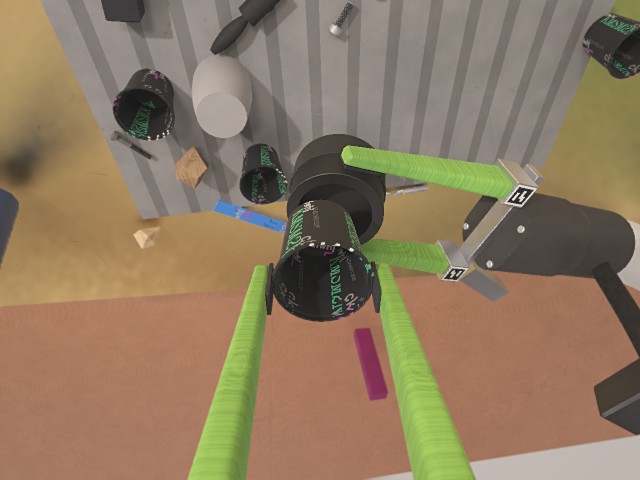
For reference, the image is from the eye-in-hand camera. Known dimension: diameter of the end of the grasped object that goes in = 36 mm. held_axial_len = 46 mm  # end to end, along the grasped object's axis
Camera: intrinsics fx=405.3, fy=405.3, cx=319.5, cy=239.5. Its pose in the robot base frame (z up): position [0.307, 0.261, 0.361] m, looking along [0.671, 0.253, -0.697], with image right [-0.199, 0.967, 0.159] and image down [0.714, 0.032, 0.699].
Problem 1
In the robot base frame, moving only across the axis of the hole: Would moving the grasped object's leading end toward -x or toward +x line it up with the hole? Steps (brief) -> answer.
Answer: Move to the right ≈ 7.1 mm, along [-0.11, 0.96, 0.26]
Move further from the camera ≈ 4.4 mm, along [0.99, 0.11, 0.03]
x: 7.1 × -0.11 + 4.4 × 0.99 = 3.6 mm
=> +x
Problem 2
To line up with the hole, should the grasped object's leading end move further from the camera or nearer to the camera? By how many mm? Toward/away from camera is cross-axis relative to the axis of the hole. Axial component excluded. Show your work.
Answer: Leading end at (319, 229), hole at (334, 215)
Gap along the axis ≈ 19.3 mm
Pushed straight in, it lands at (323, 207)
Its miss has a component of 6.0 px nearer to the camera
Scale that way ≈ 1.37 px/mm
Offset = 6.0 / 1.37 = 4.4 mm
=> Further, 4.4 mm
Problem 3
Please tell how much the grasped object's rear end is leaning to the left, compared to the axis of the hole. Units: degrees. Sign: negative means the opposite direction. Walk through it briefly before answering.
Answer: Leading end at (319, 229)
30 mm back along its center line: (321, 262)
If it were straight, that would be at (313, 269)
The difference has a component of 7.4 px to the right
At about 2.08 px/mm, that's 7.4 / 2.08 = 3.6 mm
Its rear end leans asin(3.6 / 30) = 7° that way, so its leading end points to the left
=> -7
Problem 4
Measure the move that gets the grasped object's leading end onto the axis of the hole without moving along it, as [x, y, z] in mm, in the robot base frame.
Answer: [3.6, 7.3, 2.0]
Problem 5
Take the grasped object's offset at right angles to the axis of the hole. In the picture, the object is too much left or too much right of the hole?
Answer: Too much left
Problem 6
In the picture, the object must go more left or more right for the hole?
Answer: More right
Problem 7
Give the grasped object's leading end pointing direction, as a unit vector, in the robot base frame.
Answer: [0.17, 0.16, -0.97]
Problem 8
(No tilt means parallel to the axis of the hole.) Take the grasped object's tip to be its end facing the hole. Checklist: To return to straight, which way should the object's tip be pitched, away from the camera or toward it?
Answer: The tip should be pitched 9° toward the camera.
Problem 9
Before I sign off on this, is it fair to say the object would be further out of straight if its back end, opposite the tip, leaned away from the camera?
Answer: No
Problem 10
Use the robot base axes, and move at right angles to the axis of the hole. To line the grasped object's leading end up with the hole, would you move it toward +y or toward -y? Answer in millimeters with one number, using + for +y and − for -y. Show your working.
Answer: Move to the right ≈ 7.1 mm, along [-0.11, 0.96, 0.26]
Move further from the camera ≈ 4.4 mm, along [0.99, 0.11, 0.03]
y: 7.1 × 0.96 + 4.4 × 0.11 = 7.3 mm
=> 7.3
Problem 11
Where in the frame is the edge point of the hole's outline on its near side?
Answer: (339, 184)
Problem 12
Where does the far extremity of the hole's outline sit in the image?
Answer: (330, 242)
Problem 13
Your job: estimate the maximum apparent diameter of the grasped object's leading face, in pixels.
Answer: 66 px
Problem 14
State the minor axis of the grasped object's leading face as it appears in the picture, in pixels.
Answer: 56 px
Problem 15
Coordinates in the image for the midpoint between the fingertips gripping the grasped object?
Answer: (322, 272)
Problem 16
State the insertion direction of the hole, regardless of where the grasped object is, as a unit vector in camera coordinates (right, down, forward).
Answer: [0.10, -0.67, 0.74]
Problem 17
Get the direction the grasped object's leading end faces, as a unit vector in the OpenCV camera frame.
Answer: [-0.03, -0.55, 0.83]
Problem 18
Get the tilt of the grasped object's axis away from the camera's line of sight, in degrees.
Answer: 32°
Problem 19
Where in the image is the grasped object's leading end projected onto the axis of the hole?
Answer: (332, 237)
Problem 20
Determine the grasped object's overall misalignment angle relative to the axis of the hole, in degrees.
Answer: 11°
